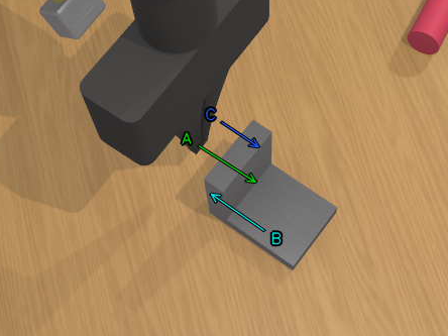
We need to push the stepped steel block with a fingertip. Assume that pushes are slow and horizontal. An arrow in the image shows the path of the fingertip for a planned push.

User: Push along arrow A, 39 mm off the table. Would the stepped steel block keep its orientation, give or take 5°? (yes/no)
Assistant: yes
